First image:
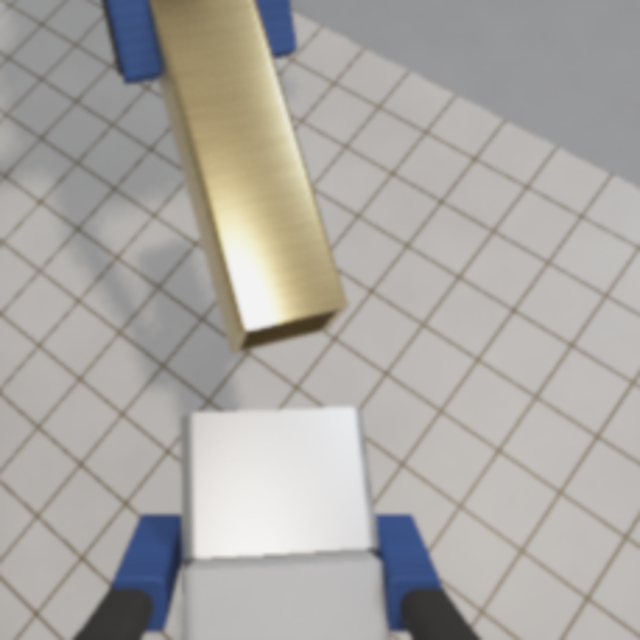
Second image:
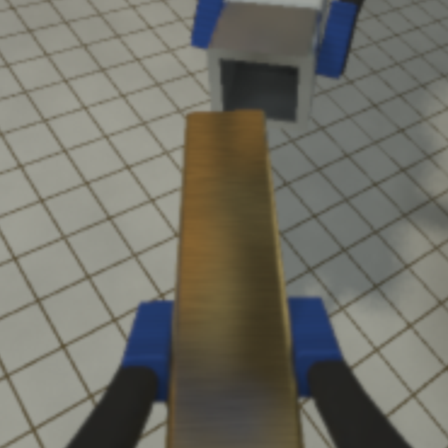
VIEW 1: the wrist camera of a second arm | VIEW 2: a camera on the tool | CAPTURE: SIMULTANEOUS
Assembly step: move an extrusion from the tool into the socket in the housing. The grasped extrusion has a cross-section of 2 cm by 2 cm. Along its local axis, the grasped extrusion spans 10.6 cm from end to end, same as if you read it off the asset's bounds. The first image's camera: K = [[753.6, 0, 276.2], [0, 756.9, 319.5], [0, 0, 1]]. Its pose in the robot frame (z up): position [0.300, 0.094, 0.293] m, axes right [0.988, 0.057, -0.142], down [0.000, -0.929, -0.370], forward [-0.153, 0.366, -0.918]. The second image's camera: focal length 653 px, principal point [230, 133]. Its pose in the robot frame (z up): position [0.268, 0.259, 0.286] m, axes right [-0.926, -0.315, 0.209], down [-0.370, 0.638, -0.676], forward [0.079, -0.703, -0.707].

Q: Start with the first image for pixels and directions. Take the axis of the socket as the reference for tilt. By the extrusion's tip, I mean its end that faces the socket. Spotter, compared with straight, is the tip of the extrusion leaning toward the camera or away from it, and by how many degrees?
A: Away from the camera, 15°
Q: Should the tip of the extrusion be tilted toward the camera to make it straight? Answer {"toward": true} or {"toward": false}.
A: {"toward": true}
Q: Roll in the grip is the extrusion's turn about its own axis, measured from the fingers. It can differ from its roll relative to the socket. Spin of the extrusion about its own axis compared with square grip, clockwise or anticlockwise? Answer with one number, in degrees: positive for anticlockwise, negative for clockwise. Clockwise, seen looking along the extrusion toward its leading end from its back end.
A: 0
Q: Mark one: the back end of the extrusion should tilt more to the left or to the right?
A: right
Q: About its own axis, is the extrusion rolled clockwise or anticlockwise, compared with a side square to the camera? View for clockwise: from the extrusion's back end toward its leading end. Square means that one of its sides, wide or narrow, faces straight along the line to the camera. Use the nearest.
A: anticlockwise
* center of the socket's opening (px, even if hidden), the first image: [266, 439]
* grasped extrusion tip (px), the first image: [287, 331]
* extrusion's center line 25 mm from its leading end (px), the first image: [251, 205]
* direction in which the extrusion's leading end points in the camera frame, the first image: [0.27, 0.94, -0.20]
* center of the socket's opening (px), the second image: [259, 91]
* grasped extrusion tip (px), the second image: [226, 143]
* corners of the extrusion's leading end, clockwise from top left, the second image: [185, 112], [265, 109], [264, 173], [189, 175]
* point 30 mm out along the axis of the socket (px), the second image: [238, 175]
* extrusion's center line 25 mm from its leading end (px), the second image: [227, 208]
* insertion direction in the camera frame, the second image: [0.20, -0.73, 0.66]
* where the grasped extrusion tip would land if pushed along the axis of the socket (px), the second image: [241, 89]
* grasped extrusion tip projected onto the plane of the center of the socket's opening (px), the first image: [295, 438]
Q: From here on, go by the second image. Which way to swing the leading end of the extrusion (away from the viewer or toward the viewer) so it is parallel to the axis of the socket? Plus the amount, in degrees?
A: 15 deg toward
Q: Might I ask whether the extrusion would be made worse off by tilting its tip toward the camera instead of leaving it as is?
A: No
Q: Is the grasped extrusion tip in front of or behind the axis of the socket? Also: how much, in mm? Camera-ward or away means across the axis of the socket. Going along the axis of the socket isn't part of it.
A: 1.0 mm behind
